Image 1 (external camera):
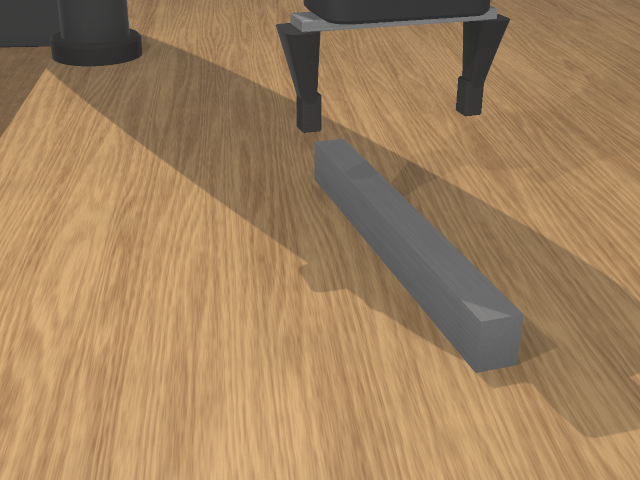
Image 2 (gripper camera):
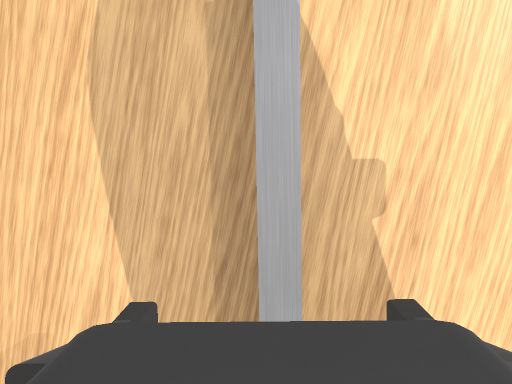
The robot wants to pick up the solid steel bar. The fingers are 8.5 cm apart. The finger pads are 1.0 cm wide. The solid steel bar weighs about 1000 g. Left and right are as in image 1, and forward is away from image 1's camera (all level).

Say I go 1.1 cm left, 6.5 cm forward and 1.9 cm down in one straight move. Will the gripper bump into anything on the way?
No.
